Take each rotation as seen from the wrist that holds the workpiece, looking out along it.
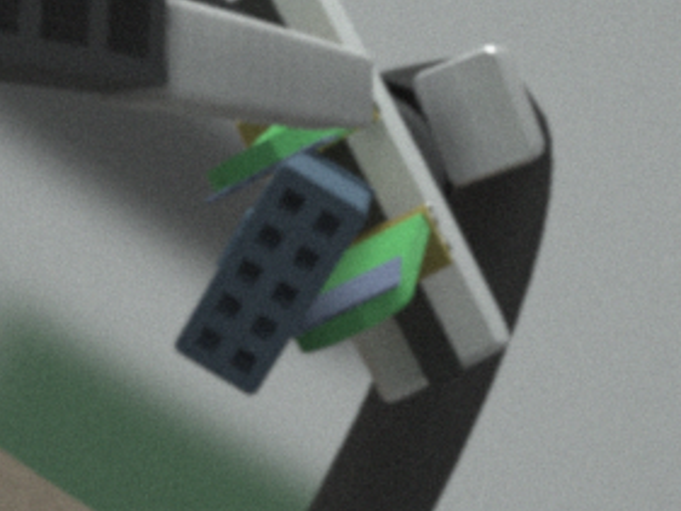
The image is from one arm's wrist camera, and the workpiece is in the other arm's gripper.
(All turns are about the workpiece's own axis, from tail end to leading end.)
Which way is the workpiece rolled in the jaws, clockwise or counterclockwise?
Clockwise
